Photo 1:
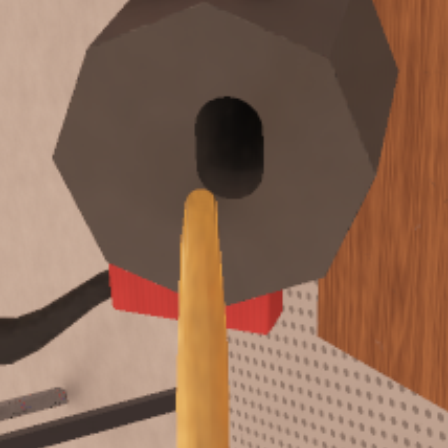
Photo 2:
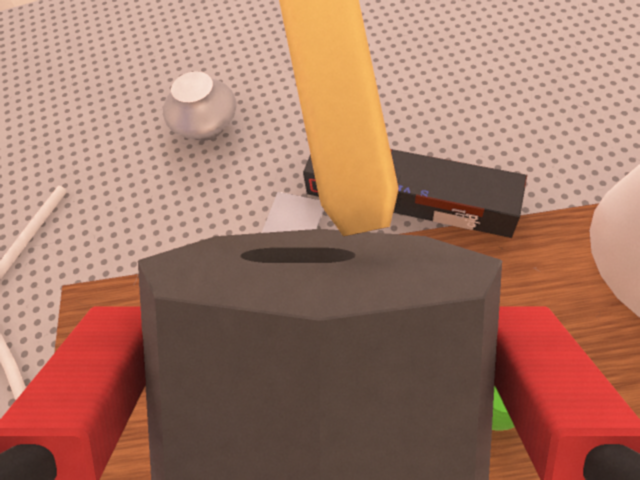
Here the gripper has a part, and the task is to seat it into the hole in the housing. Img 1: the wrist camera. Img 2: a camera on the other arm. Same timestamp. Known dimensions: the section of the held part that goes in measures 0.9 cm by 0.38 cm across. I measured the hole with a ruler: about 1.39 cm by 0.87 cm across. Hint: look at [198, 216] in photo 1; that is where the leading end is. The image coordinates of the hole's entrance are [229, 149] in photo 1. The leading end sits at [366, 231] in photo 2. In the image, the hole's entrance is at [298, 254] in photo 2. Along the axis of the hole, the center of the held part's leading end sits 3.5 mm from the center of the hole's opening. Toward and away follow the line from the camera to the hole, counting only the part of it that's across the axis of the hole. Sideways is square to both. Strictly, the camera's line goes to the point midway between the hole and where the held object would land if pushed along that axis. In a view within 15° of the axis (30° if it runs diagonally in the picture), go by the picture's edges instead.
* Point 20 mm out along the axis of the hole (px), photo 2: [296, 83]
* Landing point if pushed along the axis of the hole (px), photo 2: [365, 261]
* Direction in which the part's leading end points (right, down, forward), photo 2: [0.20, 0.98, -0.03]
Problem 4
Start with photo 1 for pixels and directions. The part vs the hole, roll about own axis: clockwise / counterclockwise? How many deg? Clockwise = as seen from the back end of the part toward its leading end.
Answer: 8° clockwise
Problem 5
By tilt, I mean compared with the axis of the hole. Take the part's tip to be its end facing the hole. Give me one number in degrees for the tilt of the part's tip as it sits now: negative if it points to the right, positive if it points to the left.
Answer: +7°
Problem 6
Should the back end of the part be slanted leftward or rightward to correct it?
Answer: It should be slanted leftward.
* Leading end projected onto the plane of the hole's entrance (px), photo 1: [203, 204]
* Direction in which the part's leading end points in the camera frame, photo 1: [-0.02, -0.36, 0.93]
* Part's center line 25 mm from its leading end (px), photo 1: [199, 274]
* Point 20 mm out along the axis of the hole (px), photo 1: [196, 219]
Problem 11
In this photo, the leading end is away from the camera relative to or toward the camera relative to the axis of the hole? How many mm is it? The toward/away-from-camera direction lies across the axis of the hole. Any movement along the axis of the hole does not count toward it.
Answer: 9 mm away
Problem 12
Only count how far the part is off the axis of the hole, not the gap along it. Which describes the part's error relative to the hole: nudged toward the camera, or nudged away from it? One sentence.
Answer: It's nudged away from the camera.
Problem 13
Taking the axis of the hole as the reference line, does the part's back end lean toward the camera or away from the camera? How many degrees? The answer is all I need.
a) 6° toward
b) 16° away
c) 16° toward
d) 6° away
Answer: c
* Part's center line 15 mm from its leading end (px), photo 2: [339, 103]
